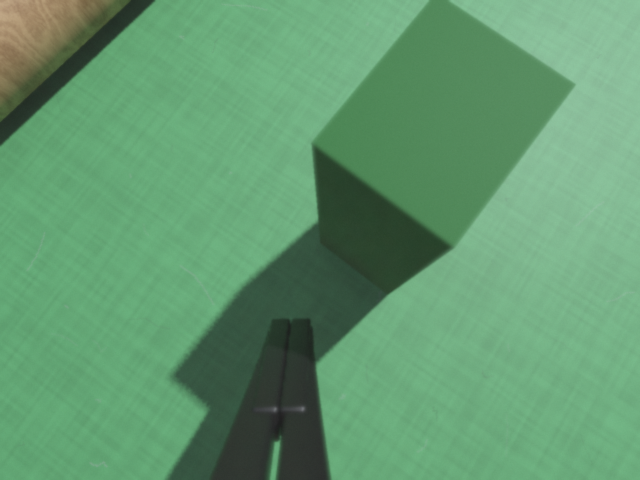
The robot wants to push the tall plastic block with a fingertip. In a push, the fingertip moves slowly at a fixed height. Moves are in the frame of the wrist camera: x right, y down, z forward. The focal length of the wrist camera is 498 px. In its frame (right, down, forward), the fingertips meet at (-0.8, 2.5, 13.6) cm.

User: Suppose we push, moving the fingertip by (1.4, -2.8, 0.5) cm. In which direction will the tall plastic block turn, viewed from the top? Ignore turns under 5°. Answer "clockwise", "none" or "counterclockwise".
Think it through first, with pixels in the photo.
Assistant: The push goes from (291, 331) to (343, 230).
In the photo, it goes mostly up.
The center of mass is at (404, 190). Projected to the push's height, it's at (396, 206).
The push's line passes left of the center of mass.
Pushing up, left of the center of mass, turns it clockwise.
Answer: clockwise

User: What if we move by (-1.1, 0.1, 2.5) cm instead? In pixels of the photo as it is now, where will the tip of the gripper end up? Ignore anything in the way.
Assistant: (262, 321)
